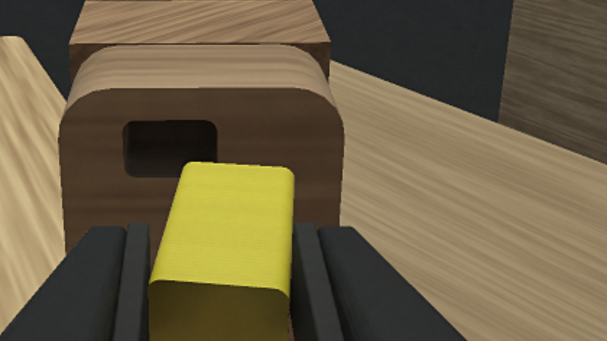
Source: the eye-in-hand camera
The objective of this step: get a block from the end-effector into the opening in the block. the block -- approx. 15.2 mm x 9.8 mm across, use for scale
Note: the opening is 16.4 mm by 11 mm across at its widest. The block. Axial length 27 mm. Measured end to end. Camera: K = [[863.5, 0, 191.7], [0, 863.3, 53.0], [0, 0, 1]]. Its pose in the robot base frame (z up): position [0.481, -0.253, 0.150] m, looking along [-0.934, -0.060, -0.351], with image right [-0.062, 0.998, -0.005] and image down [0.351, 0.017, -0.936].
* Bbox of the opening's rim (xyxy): [121, 119, 217, 177]
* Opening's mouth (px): (170, 149)
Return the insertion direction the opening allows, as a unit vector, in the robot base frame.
[-1.00, -0.06, 0.00]
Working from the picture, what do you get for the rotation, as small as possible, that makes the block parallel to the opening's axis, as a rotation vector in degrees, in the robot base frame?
[0, 0, 8]
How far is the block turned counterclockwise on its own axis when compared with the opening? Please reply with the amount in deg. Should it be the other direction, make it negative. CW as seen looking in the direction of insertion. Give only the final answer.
0
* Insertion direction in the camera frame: [0.00, -0.35, 0.94]
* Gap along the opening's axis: 31 mm
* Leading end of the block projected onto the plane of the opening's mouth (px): (228, 104)
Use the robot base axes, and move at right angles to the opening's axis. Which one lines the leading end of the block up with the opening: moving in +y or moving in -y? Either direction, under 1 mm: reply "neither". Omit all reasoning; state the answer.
-y
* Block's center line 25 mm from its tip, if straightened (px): (249, 312)
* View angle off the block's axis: 30°
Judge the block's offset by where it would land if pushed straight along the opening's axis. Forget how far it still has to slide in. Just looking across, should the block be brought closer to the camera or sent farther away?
farther away
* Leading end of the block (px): (237, 196)
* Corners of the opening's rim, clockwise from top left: (121, 120), (217, 119), (217, 177), (123, 177)
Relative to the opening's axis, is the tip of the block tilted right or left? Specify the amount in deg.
Right, 8°
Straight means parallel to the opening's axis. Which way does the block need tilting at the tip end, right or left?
Left
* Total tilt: 8°
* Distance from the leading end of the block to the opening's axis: 13 mm
